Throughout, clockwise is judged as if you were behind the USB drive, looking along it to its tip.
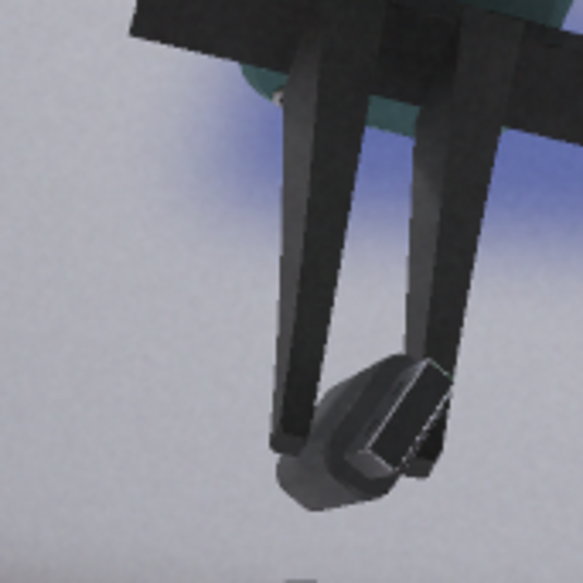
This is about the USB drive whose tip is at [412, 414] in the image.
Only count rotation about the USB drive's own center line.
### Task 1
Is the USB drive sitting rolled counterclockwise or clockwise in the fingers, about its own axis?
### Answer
counterclockwise
